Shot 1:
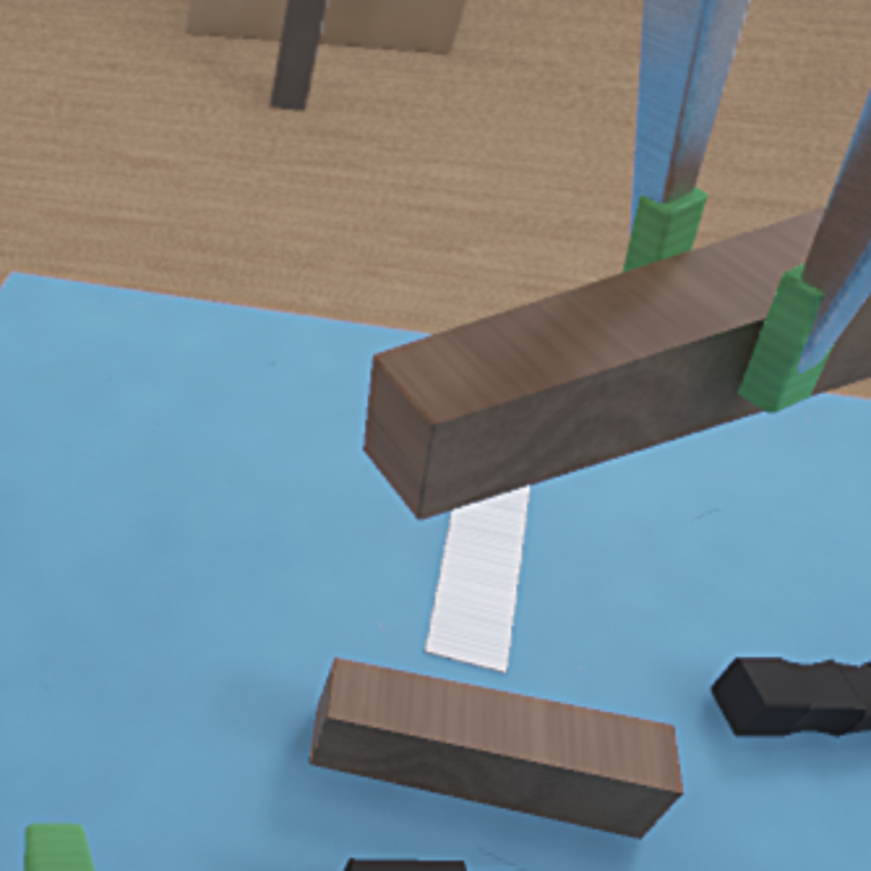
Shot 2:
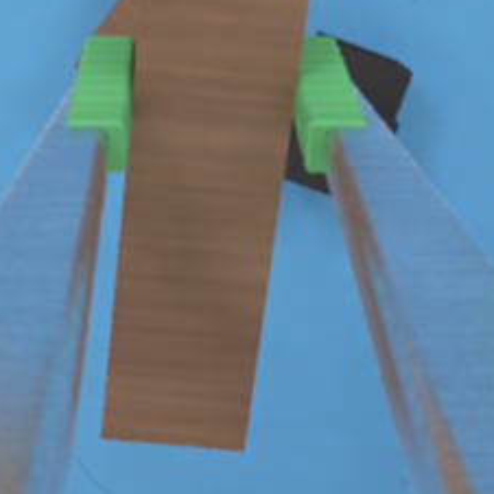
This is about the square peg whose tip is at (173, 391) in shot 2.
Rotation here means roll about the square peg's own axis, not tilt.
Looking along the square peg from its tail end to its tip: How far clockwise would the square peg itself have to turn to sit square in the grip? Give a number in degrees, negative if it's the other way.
0
